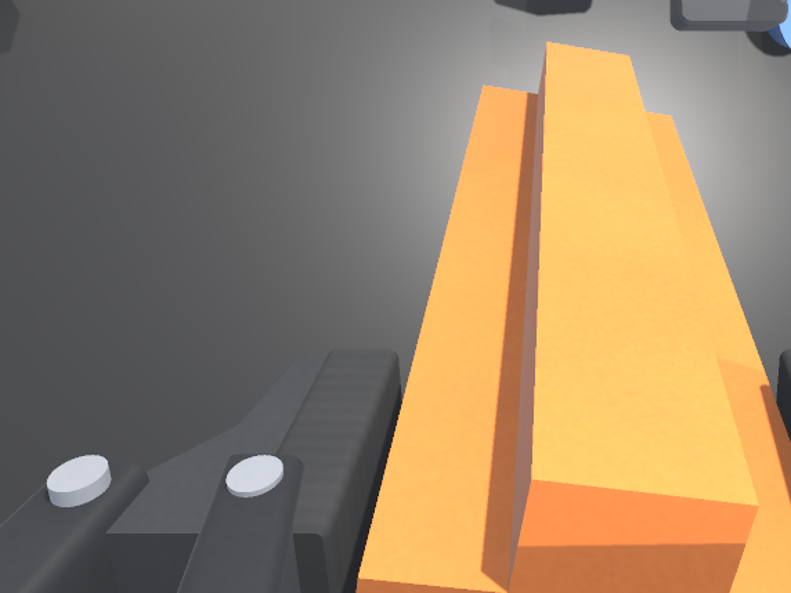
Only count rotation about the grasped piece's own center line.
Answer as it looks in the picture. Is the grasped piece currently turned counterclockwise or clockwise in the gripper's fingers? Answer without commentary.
Clockwise
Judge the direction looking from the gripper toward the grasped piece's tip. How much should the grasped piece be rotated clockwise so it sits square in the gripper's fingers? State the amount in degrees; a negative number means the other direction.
-11
